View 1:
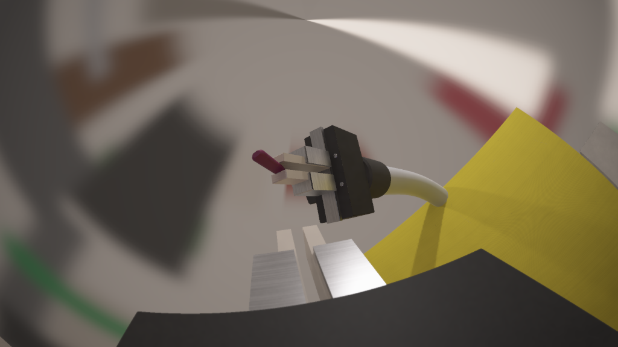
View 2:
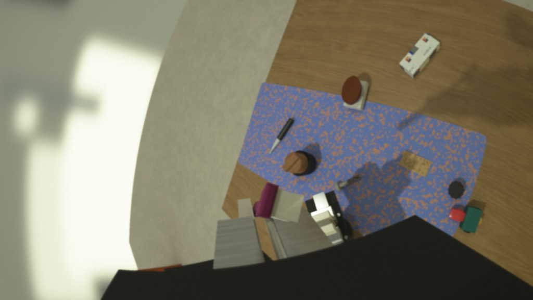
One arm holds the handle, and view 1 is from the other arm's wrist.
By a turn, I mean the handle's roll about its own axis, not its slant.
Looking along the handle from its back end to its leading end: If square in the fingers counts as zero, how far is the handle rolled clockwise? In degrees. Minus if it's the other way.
25
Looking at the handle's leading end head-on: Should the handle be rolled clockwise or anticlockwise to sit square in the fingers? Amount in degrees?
25 degrees clockwise
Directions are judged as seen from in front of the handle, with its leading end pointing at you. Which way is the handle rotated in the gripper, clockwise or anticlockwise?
anticlockwise
